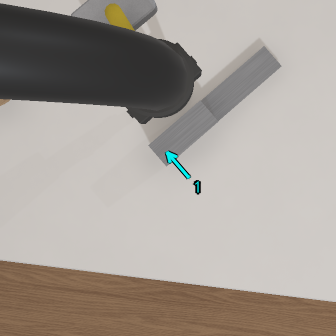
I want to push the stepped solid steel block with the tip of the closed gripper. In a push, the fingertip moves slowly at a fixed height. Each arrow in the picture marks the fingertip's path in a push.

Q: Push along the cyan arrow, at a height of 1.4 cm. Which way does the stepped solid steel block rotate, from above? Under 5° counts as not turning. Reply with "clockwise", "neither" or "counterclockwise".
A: clockwise
